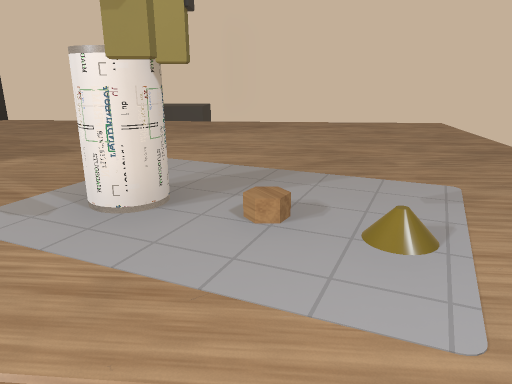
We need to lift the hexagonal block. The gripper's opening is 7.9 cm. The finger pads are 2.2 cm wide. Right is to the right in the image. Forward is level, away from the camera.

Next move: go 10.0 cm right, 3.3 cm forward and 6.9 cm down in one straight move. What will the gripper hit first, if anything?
Nothing
